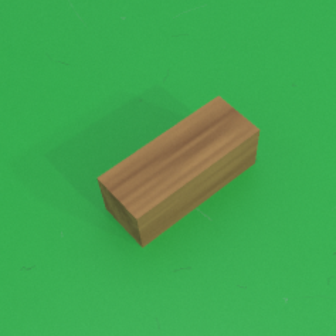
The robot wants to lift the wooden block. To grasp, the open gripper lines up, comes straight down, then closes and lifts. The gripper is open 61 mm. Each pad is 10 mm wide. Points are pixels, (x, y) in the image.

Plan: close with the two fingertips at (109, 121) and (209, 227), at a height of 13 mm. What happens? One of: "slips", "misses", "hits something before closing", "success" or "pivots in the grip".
success
